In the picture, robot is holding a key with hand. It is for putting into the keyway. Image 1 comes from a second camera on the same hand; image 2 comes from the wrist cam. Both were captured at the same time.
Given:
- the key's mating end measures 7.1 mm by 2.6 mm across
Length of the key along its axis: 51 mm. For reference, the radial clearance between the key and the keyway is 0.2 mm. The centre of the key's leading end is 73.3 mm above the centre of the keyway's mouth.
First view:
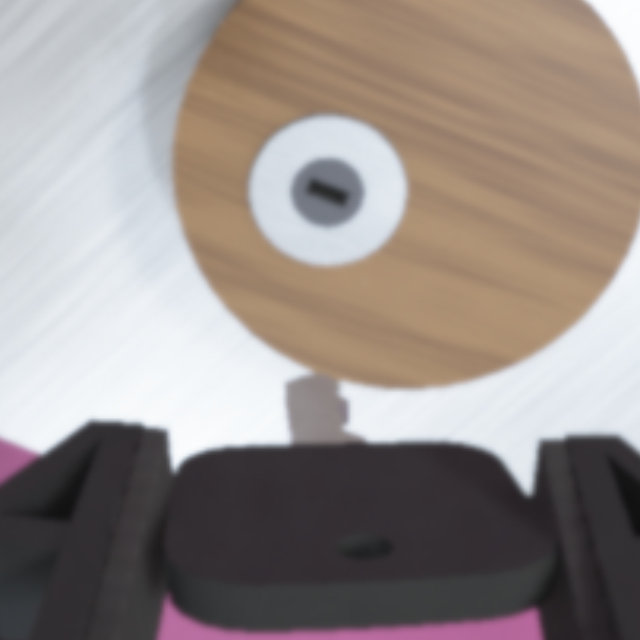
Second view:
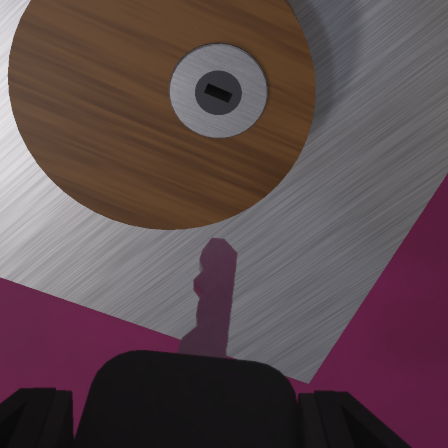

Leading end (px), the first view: x=315, y=385
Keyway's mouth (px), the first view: x=327, y=192
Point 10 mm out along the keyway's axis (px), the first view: x=328, y=211
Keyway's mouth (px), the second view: x=218, y=93
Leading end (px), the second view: x=217, y=243
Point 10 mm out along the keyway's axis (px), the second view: x=217, y=105
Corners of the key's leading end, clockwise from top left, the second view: x=211, y=237, x=224, y=238, x=223, y=249, x=211, y=248
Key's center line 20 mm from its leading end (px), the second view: x=202, y=341
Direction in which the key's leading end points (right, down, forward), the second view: [0.08, -0.59, 0.80]
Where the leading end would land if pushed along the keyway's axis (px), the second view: x=224, y=100
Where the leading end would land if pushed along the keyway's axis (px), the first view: x=317, y=181
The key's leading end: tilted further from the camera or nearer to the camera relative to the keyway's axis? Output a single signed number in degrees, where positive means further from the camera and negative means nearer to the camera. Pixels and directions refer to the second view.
-12.1
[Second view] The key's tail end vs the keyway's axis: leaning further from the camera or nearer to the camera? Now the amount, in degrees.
Further, 12.1 deg
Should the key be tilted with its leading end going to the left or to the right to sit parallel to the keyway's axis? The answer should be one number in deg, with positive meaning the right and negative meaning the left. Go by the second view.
-4.0
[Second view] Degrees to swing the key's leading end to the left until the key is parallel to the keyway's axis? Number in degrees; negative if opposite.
4.0
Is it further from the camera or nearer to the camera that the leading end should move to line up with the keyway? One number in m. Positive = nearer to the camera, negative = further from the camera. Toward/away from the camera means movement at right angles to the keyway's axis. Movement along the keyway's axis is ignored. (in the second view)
0.0021
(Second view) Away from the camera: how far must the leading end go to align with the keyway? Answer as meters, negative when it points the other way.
-0.0021
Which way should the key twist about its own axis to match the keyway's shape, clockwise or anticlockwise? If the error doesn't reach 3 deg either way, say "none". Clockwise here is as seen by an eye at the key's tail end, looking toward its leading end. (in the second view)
Clockwise
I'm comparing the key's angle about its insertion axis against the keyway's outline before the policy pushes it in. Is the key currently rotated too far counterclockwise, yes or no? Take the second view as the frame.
Yes.
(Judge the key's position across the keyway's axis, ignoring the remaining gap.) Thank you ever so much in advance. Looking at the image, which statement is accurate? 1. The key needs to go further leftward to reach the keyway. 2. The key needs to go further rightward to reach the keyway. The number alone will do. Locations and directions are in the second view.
1
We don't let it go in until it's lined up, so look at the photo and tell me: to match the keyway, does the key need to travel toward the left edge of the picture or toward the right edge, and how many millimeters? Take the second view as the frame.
Toward the left edge, 1.9 mm
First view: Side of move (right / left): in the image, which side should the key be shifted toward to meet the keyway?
Right
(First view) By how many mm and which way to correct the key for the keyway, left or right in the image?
1.8 mm right
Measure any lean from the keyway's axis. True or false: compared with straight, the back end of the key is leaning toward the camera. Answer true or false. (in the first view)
true
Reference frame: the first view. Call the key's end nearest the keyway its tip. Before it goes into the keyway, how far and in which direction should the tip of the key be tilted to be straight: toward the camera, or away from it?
12.0° toward the camera
